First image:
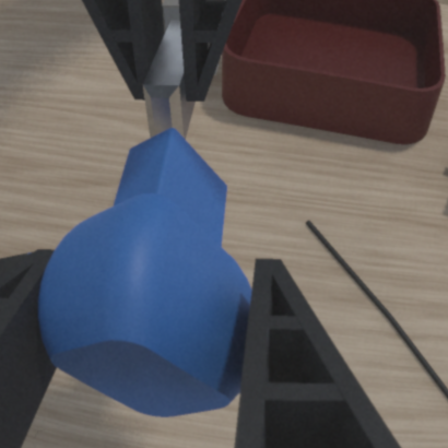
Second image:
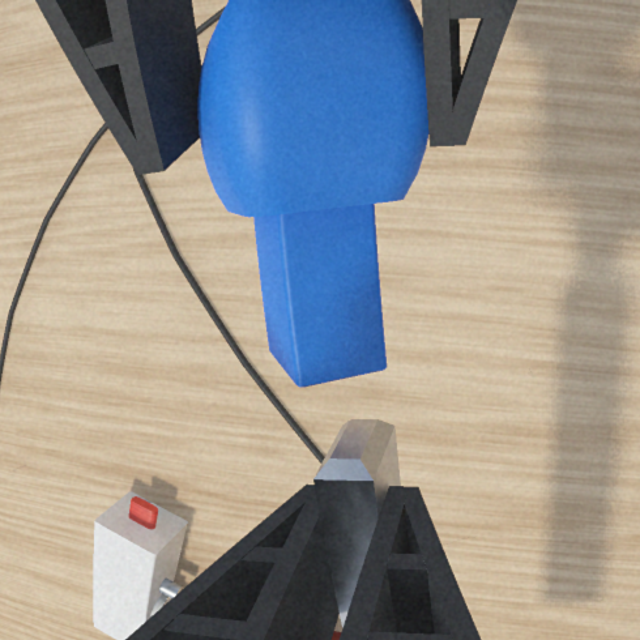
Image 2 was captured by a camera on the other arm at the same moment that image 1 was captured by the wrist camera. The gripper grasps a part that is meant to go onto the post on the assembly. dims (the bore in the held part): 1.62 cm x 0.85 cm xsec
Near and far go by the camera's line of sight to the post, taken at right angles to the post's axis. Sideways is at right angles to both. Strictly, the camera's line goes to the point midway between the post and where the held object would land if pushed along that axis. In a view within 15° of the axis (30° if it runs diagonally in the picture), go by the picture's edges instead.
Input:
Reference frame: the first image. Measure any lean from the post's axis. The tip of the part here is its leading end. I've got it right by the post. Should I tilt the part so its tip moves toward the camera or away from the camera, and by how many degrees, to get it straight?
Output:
Tip away from the camera, 2.2°
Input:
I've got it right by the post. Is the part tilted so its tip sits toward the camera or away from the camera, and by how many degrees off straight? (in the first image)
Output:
Tip toward the camera, 2.2°
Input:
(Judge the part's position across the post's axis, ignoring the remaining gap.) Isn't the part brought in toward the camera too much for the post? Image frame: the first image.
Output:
No
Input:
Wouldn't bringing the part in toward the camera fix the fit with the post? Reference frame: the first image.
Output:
Yes
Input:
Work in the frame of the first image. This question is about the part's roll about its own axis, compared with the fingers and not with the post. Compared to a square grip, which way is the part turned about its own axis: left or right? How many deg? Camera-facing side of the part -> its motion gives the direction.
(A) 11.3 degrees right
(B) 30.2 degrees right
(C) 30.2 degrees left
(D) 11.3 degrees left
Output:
C
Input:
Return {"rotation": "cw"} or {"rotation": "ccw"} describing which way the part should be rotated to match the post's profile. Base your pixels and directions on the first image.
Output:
{"rotation": "cw"}
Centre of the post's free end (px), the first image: (162, 120)
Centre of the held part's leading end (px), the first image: (179, 167)
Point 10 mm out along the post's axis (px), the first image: (153, 148)
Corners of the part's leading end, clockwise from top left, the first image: (127, 148), (173, 125), (229, 186), (184, 205)
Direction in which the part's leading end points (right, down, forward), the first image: [0.00, -0.70, 0.71]
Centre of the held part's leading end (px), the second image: (323, 360)
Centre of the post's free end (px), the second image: (355, 437)
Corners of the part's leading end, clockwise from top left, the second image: (268, 351), (344, 336), (389, 369), (298, 389)
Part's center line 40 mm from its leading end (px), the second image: (300, 69)
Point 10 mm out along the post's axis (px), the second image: (347, 369)
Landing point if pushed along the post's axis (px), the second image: (331, 419)
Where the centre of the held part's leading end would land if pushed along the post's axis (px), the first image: (186, 140)
